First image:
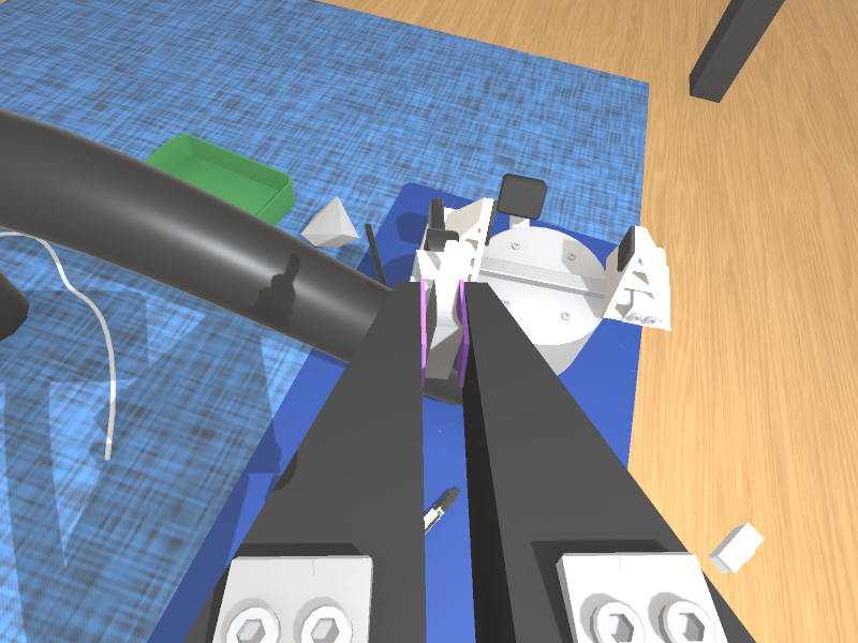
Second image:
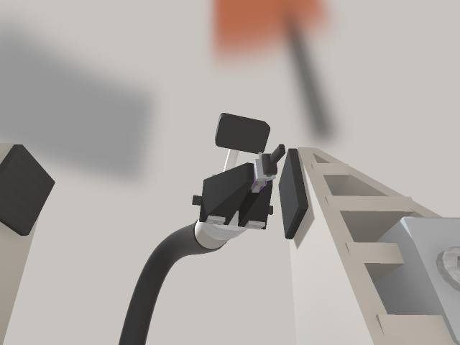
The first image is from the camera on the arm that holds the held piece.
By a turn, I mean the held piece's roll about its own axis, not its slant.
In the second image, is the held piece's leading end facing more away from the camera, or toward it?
toward
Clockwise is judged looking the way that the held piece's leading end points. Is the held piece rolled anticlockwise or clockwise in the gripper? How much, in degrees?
clockwise, 8°
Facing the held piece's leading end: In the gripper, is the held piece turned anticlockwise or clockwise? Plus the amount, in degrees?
anticlockwise, 8°
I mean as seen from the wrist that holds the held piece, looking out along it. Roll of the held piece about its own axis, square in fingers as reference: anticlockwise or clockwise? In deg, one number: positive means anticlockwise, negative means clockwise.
-8
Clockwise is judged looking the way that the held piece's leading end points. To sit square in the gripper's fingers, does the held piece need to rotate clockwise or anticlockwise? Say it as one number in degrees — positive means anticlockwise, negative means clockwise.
+8
